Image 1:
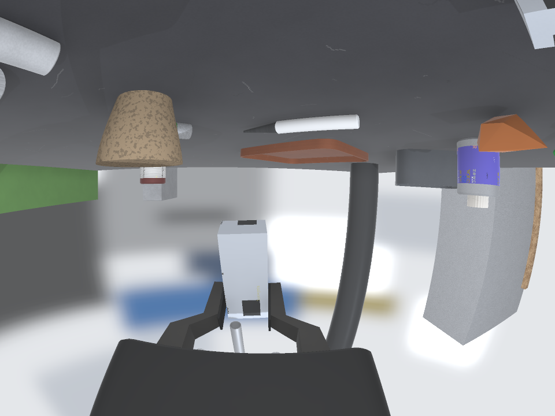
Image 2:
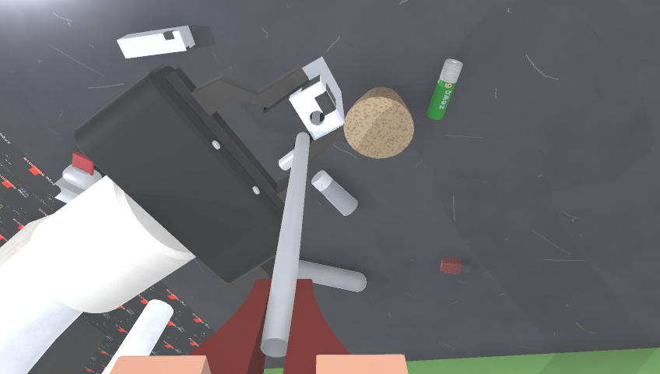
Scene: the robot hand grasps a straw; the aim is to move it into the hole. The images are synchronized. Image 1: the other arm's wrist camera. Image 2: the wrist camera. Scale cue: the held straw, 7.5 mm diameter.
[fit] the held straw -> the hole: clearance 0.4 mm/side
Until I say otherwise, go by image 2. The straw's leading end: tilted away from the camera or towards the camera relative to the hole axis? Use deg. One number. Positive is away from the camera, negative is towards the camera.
0
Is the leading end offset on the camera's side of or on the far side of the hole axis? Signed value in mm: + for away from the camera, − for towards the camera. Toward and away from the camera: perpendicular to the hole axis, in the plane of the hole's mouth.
12.5
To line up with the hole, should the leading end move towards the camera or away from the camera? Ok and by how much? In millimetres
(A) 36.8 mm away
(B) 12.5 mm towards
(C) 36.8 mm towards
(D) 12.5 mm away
B
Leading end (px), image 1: (235, 325)
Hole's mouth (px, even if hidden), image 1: (245, 311)
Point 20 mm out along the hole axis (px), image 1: (247, 330)
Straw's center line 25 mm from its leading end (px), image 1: (238, 347)
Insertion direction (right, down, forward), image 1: [0.01, -0.95, -0.32]
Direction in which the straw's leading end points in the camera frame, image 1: [0.01, -0.95, -0.32]
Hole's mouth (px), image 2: (317, 118)
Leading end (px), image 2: (303, 138)
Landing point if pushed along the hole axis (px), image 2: (303, 138)
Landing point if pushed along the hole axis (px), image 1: (235, 324)
